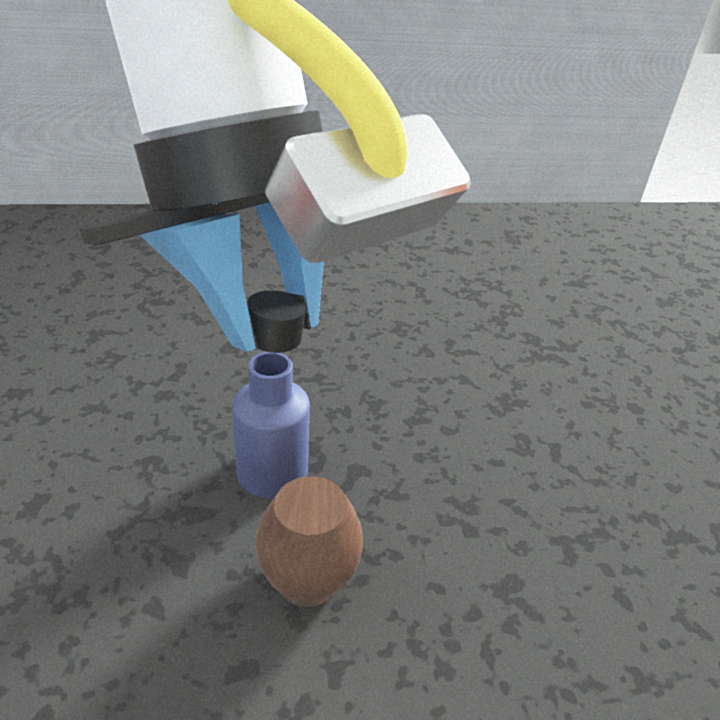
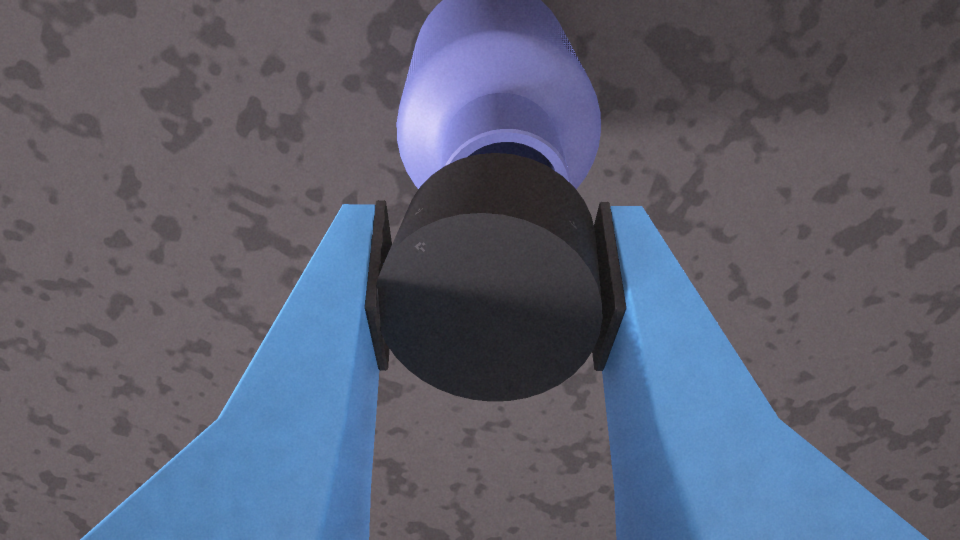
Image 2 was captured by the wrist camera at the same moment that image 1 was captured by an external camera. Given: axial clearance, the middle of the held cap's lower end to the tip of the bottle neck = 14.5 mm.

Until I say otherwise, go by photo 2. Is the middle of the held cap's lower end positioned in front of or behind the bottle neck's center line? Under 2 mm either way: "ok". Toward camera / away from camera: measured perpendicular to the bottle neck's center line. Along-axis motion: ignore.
ok

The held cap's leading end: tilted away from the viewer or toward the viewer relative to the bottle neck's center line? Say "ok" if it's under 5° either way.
ok

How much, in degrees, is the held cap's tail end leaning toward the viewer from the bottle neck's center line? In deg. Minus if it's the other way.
1

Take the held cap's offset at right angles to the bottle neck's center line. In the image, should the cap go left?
No

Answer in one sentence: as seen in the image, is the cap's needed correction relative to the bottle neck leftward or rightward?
Its needed correction is rightward.

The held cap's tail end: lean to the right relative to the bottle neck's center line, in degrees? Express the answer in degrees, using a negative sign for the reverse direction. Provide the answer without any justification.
-7

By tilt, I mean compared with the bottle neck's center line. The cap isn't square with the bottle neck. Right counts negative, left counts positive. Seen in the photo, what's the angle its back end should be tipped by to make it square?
-7°
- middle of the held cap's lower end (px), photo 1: (273,337)
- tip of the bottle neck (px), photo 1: (270,364)
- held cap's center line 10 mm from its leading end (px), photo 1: (275,317)
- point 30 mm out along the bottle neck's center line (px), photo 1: (269,308)
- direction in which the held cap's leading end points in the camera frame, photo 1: [-0.16, 0.82, 0.56]
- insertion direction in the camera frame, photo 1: [-0.07, 0.78, 0.62]
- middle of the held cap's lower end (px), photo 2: (498,242)
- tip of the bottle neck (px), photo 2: (505,193)
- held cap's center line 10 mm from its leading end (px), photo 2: (491,285)
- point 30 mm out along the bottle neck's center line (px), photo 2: (519,314)
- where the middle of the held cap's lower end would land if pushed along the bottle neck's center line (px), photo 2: (494,193)
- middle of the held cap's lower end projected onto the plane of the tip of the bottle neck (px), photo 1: (273,363)

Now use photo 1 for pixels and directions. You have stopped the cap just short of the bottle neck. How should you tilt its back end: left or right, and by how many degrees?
Left, 6°
